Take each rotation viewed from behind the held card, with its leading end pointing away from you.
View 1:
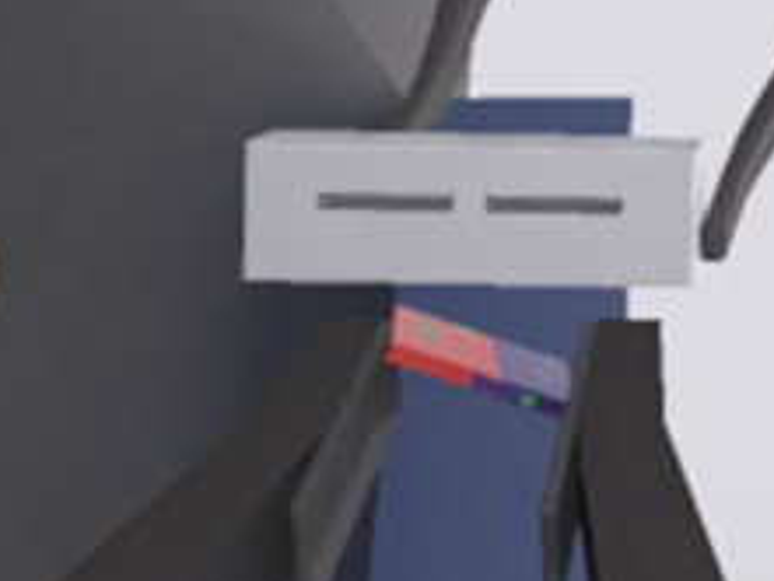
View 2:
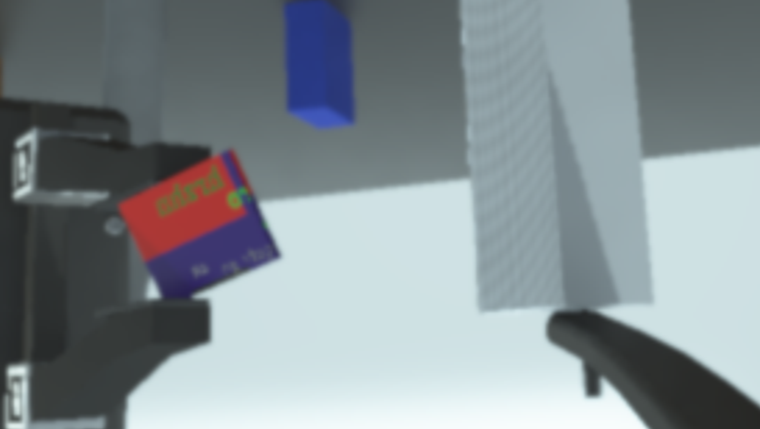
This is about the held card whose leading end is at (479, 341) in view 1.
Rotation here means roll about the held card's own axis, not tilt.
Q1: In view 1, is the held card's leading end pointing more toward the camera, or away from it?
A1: away
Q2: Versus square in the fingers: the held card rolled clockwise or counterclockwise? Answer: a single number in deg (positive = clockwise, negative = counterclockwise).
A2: 20.6
